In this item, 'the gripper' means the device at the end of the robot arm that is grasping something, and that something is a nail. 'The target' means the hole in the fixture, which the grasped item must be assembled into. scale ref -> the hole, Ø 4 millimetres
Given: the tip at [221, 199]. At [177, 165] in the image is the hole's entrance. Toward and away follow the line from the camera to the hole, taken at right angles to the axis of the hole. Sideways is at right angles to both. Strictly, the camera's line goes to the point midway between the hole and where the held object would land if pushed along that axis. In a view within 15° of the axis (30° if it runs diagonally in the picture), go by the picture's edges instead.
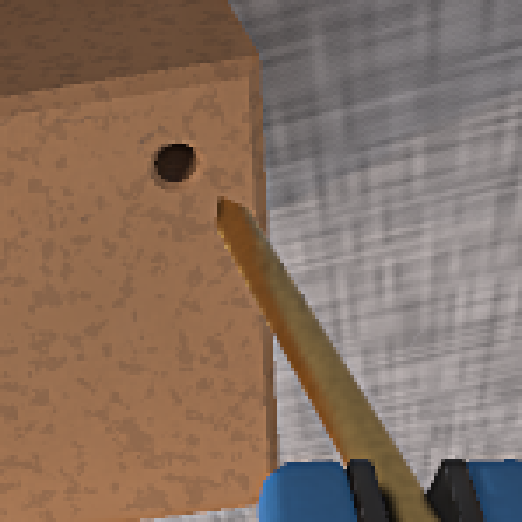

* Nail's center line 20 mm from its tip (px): [286, 311]
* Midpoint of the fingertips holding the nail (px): [397, 478]
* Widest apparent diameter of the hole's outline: 44 px
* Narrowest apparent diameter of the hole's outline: 39 px
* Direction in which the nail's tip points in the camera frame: [-0.08, -0.52, 0.85]
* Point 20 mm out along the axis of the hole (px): [211, 268]
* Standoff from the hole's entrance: 7.5 mm
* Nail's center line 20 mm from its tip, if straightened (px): [266, 316]
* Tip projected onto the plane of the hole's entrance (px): [207, 164]
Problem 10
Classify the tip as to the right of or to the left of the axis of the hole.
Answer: Right
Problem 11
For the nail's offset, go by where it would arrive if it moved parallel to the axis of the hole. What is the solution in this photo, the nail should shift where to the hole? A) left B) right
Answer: A
